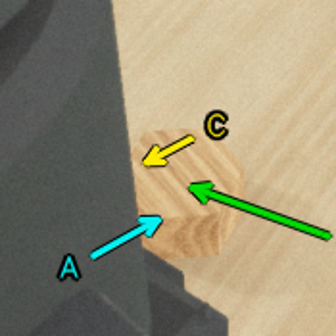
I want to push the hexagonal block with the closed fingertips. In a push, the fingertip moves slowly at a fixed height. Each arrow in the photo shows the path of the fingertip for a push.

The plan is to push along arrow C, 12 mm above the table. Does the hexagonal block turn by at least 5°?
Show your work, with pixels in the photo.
The push goes from (191, 138) to (146, 162).
In the photo, it goes mostly left.
The center of mass is at (181, 193). Projected to the push's height, it's at (182, 198).
The push's line passes above the center of mass.
Pushing left, above the center of mass, turns it counterclockwise.
Answer: Yes.
